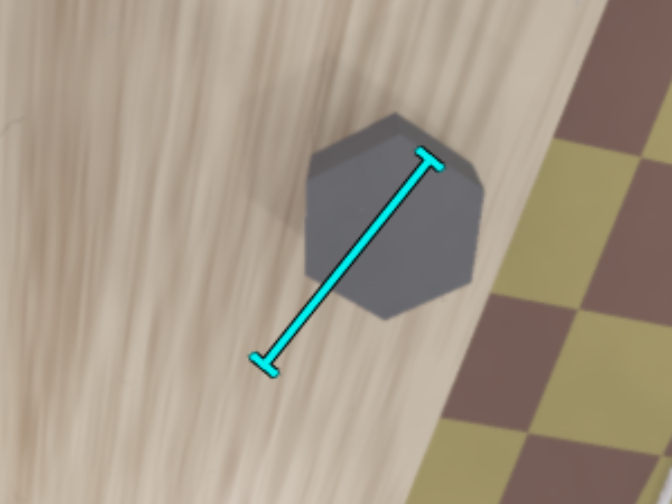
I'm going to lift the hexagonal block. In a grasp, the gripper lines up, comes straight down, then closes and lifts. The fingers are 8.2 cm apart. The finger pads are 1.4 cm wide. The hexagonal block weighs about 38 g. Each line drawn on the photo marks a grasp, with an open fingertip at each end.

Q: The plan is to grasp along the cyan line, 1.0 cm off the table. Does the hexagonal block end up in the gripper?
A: No.
